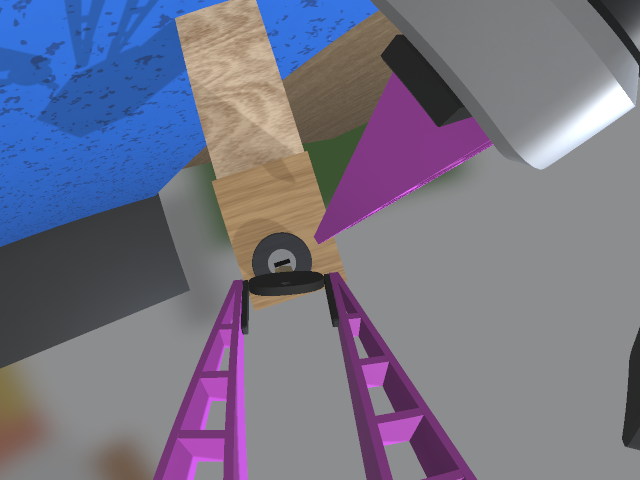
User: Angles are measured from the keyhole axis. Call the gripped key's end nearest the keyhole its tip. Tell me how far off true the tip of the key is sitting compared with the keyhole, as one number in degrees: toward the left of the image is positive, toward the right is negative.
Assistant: 2°
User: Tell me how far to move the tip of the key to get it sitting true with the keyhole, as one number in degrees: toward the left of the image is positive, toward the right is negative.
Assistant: -2°
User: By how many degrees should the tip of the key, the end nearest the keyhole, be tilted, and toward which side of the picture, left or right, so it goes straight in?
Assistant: 2° to the right
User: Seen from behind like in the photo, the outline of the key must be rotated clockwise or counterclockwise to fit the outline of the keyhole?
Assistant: counterclockwise
